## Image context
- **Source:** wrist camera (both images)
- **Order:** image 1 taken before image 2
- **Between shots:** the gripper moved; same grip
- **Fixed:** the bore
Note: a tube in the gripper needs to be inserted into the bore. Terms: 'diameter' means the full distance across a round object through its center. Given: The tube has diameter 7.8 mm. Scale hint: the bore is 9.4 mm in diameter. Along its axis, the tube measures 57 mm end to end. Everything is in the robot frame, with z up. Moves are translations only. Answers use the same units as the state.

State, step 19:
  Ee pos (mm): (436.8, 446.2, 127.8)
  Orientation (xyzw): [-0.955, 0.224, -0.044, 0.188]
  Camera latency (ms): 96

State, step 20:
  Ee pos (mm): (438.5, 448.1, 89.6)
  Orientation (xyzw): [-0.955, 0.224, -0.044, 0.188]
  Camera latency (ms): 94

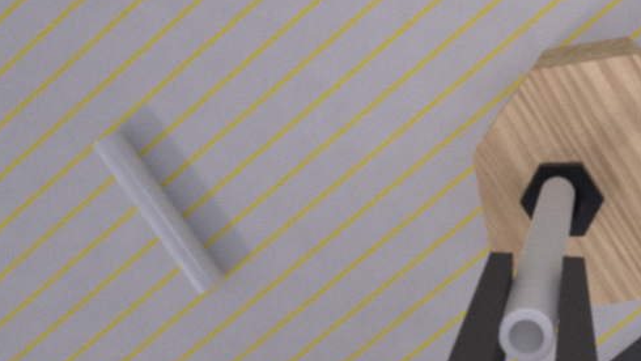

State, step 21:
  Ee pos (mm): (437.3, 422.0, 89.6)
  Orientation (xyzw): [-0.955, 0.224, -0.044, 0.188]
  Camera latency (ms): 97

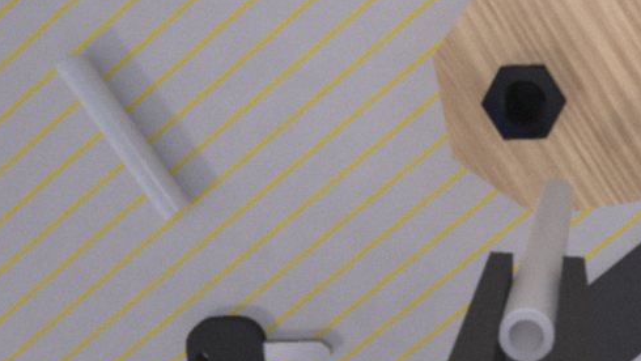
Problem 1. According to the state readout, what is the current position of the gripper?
(437.3, 422.0, 89.6)
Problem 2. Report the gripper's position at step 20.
(438.5, 448.1, 89.6)
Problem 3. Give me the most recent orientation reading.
[-0.955, 0.224, -0.044, 0.188]
